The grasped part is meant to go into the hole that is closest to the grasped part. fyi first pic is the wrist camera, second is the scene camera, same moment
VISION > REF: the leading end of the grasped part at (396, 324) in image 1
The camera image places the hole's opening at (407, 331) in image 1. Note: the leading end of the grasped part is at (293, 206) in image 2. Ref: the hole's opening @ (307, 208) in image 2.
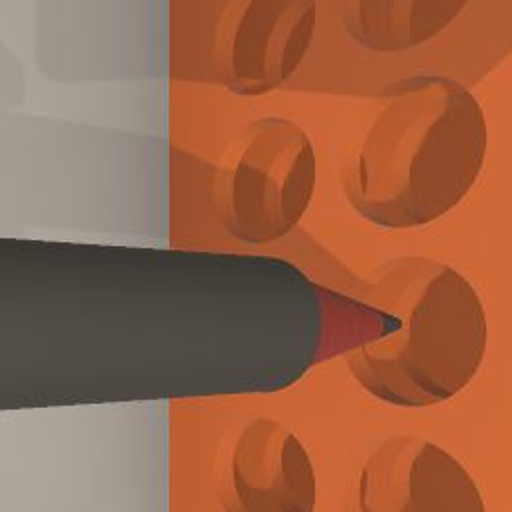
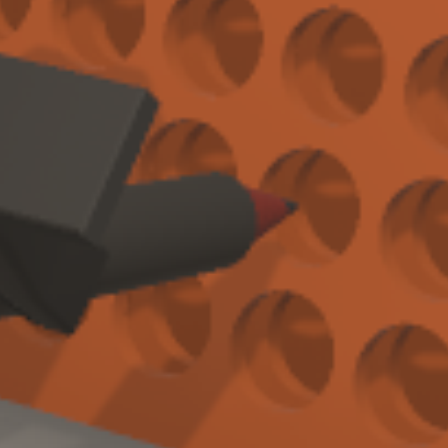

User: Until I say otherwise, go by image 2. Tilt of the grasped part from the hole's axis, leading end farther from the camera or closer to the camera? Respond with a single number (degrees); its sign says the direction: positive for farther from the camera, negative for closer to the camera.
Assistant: 0

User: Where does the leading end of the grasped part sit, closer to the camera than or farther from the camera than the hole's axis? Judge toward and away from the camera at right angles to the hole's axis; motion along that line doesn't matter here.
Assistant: farther

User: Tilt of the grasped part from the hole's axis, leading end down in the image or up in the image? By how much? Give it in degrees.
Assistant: 0 deg

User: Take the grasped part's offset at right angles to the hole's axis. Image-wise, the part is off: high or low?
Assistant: High

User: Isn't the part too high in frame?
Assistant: Yes
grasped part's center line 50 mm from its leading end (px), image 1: (173, 324)
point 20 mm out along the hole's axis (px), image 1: (332, 332)
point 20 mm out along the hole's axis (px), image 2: (261, 216)
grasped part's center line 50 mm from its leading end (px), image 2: (169, 229)
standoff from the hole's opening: 3.7 mm
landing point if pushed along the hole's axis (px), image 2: (302, 204)
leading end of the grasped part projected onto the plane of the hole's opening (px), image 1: (409, 324)

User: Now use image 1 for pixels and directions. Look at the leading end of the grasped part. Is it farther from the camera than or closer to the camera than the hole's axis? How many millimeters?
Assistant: closer, 0.4 mm

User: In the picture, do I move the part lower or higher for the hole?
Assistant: Move it lower in the picture.
